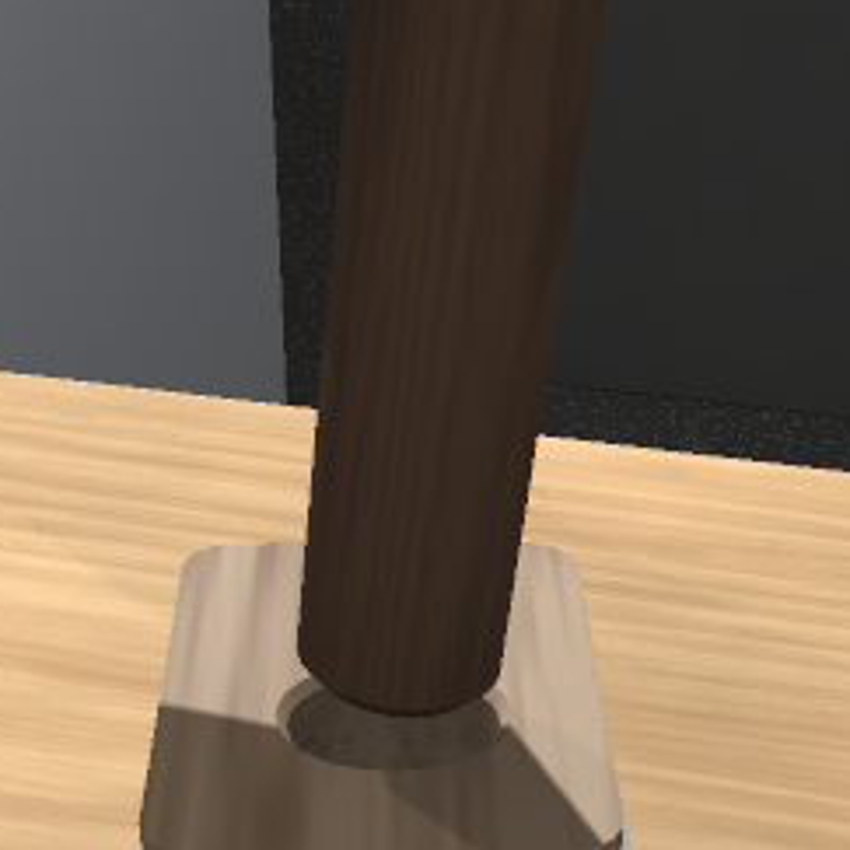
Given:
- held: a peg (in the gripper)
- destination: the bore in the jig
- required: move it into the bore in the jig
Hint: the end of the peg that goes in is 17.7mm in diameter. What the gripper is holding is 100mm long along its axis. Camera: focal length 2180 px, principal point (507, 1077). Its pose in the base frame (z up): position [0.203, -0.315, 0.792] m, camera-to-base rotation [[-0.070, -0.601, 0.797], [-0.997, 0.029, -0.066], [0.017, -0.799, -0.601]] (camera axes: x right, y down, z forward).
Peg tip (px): (396, 675)
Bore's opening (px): (393, 713)
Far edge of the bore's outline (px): (393, 665)
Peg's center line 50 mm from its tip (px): (471, 70)
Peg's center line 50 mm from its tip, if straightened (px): (387, 52)
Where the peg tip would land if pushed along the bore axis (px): (397, 711)

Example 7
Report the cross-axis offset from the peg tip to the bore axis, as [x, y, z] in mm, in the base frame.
[-0.3, 0.3, 0.0]

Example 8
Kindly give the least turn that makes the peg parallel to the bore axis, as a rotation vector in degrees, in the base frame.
[-7, 4, 0]

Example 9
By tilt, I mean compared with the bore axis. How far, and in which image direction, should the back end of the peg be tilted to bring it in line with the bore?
7° to the left

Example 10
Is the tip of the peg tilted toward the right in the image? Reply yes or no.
no

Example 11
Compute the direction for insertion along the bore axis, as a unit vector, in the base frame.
[0.00, 0.00, -1.00]

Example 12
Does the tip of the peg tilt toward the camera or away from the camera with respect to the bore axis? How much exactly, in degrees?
Away, 4 degrees

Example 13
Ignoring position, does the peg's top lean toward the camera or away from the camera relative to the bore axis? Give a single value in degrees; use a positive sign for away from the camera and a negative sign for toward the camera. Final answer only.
-4
